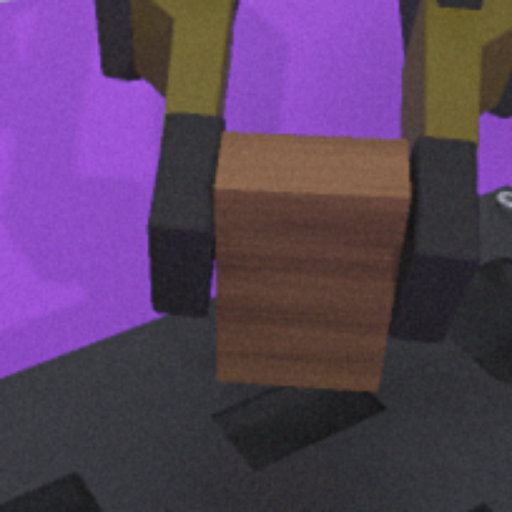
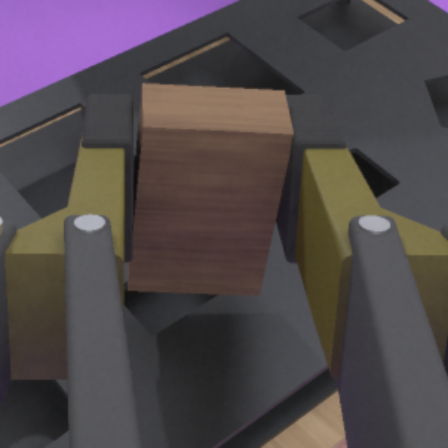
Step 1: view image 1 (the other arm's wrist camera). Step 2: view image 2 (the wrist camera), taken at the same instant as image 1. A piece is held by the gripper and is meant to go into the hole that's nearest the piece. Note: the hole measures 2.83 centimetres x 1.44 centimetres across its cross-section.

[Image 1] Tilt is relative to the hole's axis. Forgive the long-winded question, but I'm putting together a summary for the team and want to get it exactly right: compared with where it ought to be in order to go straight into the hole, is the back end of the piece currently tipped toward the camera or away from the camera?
Toward
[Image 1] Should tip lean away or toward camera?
toward
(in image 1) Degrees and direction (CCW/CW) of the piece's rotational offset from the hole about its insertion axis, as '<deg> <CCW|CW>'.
37 CW
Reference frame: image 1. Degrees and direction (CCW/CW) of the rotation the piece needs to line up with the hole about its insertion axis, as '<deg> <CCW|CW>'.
37 CCW
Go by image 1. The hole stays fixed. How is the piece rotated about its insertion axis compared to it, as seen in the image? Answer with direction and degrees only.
clockwise 37 degrees
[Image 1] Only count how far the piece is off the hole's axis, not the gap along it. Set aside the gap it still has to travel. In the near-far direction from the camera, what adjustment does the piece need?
Move it nearer the camera.
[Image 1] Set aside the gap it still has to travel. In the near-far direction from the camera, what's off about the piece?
It's too far from the camera.
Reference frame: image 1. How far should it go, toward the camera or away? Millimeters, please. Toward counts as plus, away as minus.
+4.1 mm
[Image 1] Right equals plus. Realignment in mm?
1.4 mm
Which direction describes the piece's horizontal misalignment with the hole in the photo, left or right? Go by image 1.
Left
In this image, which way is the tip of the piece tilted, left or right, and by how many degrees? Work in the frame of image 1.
Right, 2 degrees
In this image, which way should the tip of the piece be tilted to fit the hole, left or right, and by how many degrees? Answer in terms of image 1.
Left, 2 degrees
